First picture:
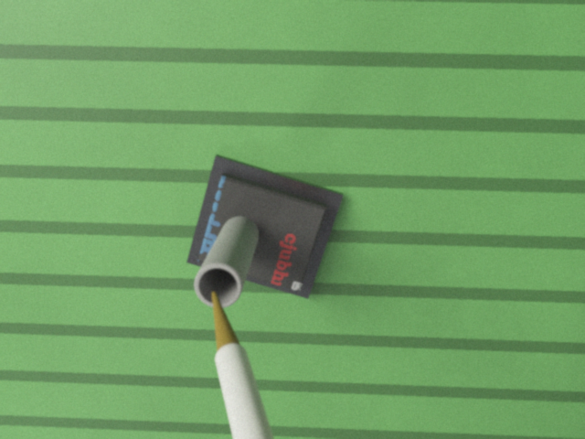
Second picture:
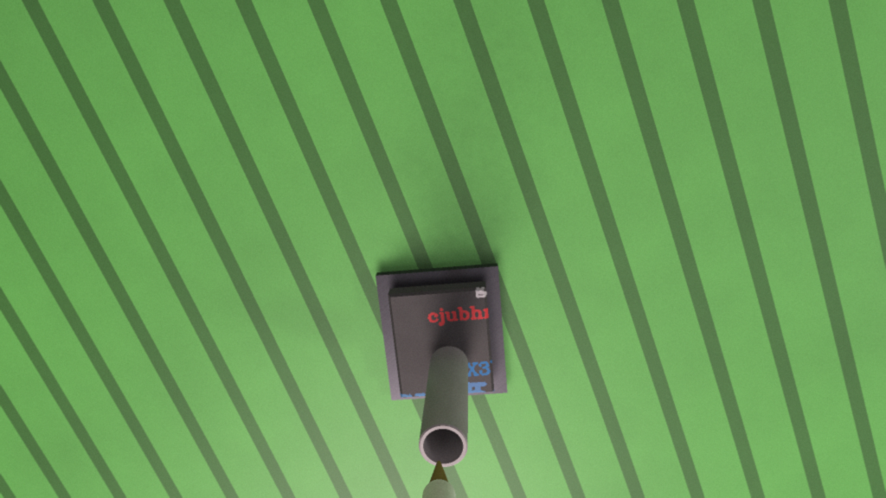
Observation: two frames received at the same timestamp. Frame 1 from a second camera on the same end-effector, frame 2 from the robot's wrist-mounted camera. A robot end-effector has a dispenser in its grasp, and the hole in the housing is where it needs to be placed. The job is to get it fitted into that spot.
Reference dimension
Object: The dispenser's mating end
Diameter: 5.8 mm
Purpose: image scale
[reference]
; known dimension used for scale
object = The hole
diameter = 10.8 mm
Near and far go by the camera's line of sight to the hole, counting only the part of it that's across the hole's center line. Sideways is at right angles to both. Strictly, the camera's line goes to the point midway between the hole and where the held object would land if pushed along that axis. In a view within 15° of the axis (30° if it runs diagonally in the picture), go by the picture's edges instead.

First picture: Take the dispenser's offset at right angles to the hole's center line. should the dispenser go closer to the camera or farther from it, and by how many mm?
farther from the camera, 0.8 mm
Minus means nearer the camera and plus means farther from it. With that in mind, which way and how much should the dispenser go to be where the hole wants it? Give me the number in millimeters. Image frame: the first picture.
+0.8 mm
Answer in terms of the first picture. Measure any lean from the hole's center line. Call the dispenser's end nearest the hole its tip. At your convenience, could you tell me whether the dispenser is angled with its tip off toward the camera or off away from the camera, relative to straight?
Toward
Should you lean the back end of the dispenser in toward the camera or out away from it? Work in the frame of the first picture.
toward
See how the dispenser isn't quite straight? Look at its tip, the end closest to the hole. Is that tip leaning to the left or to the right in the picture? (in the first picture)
Left
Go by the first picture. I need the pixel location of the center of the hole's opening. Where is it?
x=218, y=286
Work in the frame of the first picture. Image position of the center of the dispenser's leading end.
x=214, y=293
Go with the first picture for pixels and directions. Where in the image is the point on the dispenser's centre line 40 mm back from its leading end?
x=243, y=399
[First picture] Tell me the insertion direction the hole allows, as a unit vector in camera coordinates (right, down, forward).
[0.04, -0.26, 0.96]
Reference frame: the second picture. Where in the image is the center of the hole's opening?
x=443, y=446
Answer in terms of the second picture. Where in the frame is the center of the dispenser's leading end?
x=438, y=462
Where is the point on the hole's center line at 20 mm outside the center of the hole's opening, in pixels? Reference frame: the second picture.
x=439, y=495
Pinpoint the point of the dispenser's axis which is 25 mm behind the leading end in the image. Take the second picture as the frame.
x=438, y=494
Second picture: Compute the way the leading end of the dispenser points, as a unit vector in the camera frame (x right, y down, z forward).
[-0.01, 0.08, 1.00]
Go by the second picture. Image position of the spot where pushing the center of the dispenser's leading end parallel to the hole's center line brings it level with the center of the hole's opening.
x=440, y=447
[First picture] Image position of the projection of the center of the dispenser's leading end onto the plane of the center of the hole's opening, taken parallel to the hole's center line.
x=218, y=283
